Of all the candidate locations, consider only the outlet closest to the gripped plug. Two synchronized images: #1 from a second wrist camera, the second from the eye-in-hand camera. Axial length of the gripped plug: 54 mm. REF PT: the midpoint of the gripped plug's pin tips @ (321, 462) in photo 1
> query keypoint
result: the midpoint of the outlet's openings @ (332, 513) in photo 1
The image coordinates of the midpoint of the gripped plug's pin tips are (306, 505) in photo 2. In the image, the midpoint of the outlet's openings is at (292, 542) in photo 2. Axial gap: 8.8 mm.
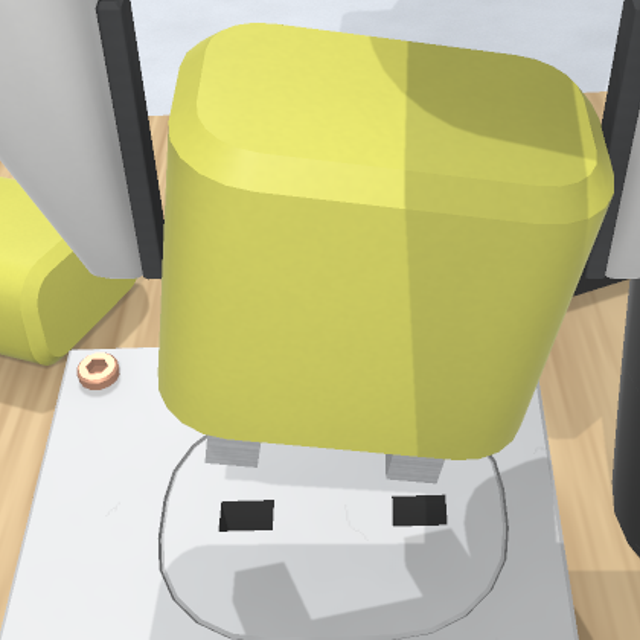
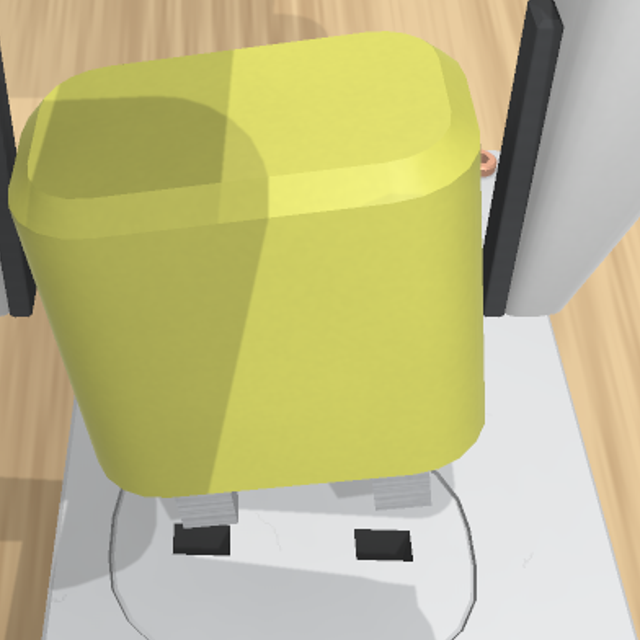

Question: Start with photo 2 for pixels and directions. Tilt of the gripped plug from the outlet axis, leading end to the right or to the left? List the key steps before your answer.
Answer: Leading end at (306, 505)
50 mm back along its center line: (243, 152)
If it were straight, that would be at (357, 148)
The difference has a component of 112.5 px to the left
At about 11.46 px/mm, that's 112.5 / 11.46 = 9.8 mm
Its tail end leans asin(9.8 / 50) = 11° that way, so its leading end points to the right
Answer: right

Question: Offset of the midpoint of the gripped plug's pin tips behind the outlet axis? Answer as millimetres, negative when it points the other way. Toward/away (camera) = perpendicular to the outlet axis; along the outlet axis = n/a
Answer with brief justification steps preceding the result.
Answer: Photo 2: leading end at (306, 505), outlet at (292, 542)
Photo 1: leading end at (321, 462), outlet at (332, 513)
Let g be the gap along the axis, d the offset away from photo 2's camera, and s the offset to the right in photo 2
s ≈ 1.0 mm
In photo 2 it looks 4.3 mm out along the axis: 0.6 g + 0.8 d = 4.3
In photo 1 it looks 6.2 mm out along the axis: 0.57 g - 0.8 d + 0.21 s = 6.2
Solving: g = 8.8 mm, d = -1.2 mm
Answer: -1.2

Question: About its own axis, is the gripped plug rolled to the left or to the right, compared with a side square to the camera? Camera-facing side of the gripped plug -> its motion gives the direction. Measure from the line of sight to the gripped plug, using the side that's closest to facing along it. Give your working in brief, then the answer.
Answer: Across its leading end, its midline runs from (185, 517) to (429, 494)
Square to the camera, that would run from (185, 526) to (427, 484)
So it's rolled about 6° to the left
Answer: left
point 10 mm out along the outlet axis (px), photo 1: (327, 465)
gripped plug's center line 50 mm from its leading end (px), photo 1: (390, 139)
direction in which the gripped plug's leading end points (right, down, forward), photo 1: [-0.15, 0.71, 0.69]
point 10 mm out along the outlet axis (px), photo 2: (299, 490)
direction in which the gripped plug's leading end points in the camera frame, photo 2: [0.15, 0.73, 0.67]
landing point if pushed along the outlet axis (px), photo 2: (299, 551)
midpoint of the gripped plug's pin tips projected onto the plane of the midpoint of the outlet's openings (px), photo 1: (326, 504)
